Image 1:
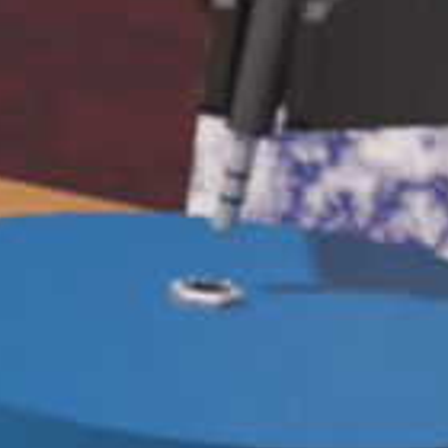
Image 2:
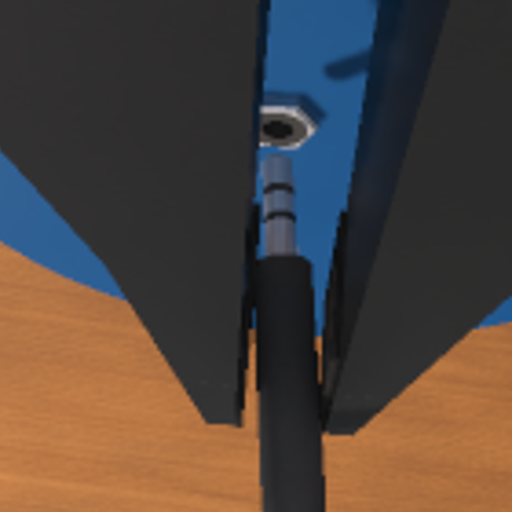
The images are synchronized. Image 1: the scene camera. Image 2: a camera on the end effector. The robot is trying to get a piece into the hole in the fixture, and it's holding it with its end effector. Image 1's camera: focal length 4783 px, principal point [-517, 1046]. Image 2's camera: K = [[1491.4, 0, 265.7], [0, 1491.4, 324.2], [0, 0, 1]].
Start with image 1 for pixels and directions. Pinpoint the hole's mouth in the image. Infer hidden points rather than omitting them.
[206, 287]

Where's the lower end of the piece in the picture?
[223, 230]

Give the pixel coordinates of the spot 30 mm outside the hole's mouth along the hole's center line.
[235, 65]

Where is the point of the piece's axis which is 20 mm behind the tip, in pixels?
[259, 86]

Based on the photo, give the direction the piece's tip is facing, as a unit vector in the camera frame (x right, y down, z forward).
[-0.17, 0.87, 0.46]

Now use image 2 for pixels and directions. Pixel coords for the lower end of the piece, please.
[277, 158]

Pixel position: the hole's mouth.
[277, 129]

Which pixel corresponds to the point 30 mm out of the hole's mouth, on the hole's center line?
[256, 360]

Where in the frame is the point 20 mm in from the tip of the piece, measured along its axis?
[284, 317]

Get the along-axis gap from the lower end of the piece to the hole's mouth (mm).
7

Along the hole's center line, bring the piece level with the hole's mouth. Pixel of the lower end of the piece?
[281, 109]

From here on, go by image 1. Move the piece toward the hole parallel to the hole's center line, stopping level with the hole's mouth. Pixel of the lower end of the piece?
[217, 279]

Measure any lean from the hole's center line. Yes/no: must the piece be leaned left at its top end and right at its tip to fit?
yes

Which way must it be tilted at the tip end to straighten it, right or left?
right

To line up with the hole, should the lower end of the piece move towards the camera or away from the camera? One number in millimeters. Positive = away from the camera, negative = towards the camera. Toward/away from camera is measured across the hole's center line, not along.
-4

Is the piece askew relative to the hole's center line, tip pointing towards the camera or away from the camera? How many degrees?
1 deg away

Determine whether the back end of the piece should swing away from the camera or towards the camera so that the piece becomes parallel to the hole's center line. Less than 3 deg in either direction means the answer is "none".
none
